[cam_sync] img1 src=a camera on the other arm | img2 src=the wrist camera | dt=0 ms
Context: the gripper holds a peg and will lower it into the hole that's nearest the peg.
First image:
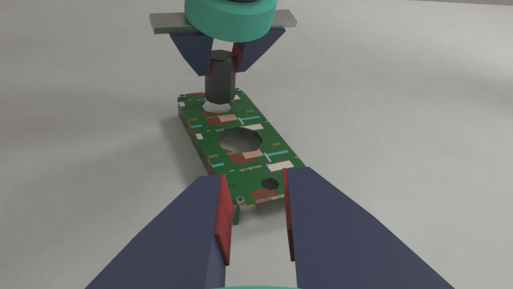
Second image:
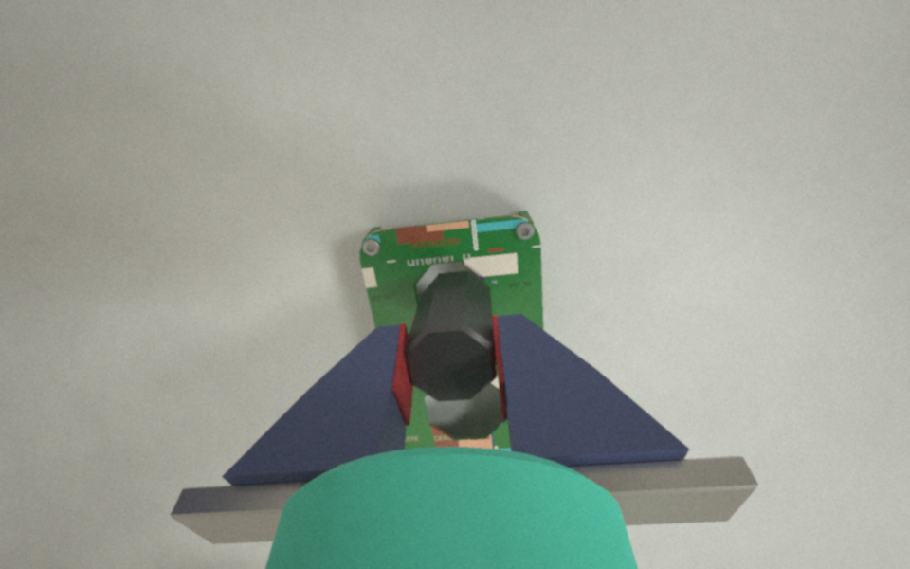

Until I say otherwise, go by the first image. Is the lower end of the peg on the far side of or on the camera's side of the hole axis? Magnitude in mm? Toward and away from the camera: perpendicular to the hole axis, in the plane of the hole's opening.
0.9 mm to the far side

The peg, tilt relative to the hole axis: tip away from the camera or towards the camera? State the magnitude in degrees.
1 degree towards
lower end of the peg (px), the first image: (219, 98)
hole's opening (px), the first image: (216, 105)
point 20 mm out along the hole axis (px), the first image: (217, 85)
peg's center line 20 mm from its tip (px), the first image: (220, 77)
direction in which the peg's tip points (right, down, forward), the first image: [-0.07, 0.82, 0.57]
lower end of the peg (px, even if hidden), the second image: (457, 302)
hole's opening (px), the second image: (450, 294)
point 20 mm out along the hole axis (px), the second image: (448, 320)
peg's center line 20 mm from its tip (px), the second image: (454, 329)
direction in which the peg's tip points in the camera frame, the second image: [0.06, -0.40, 0.91]
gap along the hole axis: 6.8 mm
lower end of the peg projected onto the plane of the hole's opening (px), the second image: (457, 294)
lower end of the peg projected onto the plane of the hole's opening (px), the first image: (219, 105)

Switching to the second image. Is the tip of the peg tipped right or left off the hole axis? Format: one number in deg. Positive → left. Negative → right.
-1

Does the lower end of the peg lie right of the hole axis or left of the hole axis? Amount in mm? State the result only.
2.7 mm right
